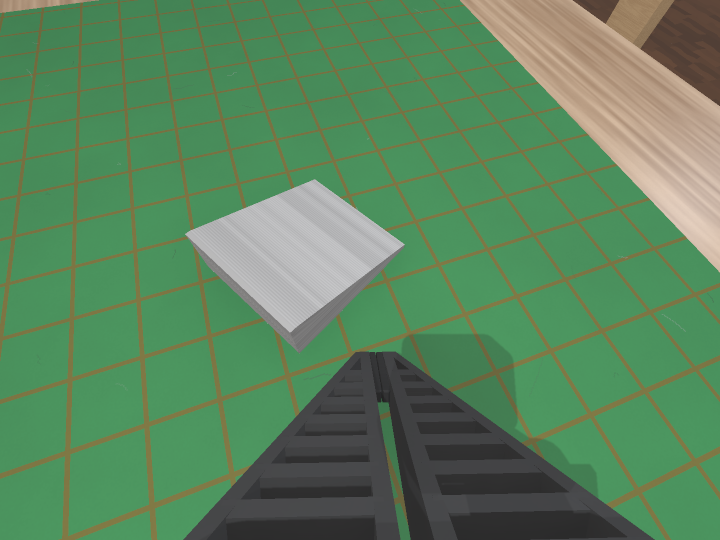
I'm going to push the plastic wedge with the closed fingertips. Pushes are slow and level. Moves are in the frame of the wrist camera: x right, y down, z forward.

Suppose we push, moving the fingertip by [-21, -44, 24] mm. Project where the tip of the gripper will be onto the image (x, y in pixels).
[325, 241]

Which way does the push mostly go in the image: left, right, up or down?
up

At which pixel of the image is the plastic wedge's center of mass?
[291, 259]

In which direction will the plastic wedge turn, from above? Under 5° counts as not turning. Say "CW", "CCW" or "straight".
CCW

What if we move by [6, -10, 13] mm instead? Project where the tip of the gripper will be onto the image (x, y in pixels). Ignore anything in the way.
[388, 325]

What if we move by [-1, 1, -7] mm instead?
[372, 363]

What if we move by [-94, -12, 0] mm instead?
[119, 324]

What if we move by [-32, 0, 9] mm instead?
[292, 351]

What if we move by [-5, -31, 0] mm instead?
[362, 272]
